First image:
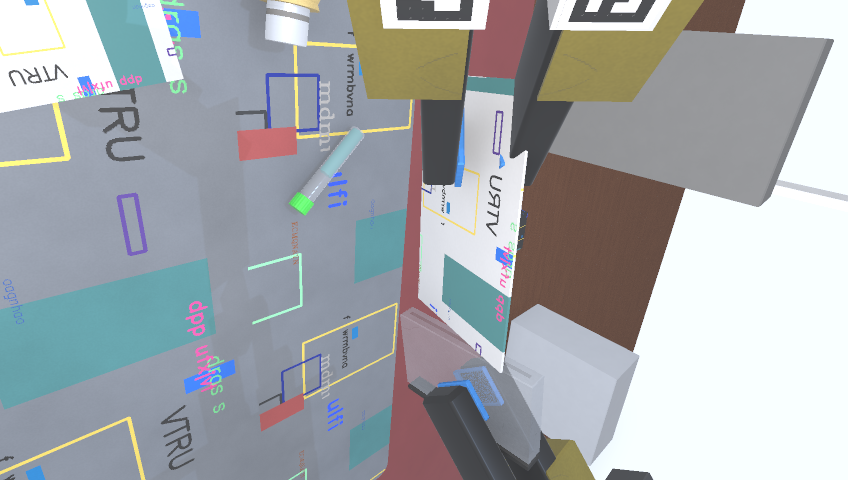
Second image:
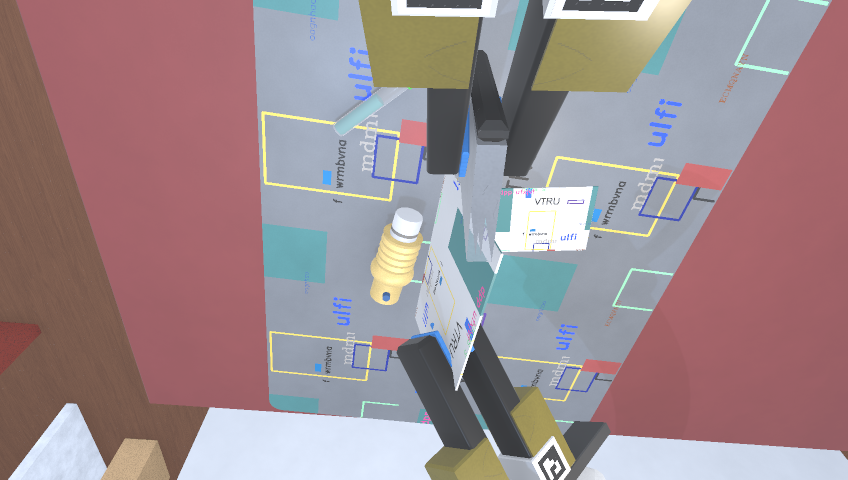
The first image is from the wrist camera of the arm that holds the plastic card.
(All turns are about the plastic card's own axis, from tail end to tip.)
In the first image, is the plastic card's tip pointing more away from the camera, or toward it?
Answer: away

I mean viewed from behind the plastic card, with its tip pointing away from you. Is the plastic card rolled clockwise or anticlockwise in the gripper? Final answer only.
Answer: anticlockwise

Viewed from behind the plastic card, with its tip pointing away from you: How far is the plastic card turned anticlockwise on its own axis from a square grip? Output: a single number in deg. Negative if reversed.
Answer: 30
